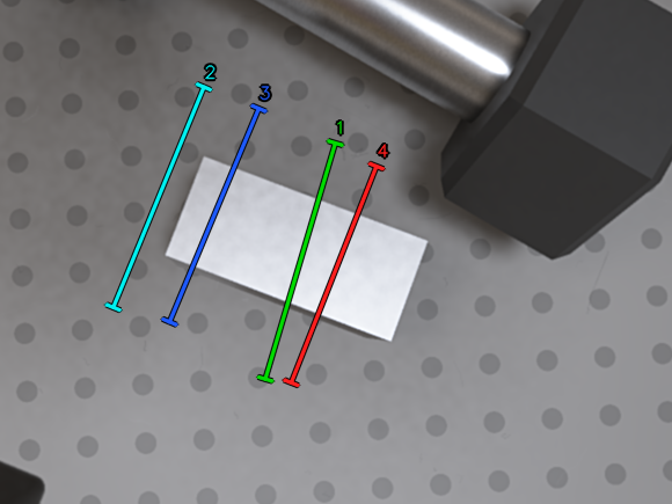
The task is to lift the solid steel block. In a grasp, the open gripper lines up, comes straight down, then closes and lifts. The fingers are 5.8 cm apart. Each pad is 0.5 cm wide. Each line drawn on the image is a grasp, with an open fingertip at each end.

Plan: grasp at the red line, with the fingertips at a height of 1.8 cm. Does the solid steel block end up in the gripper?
Yes.
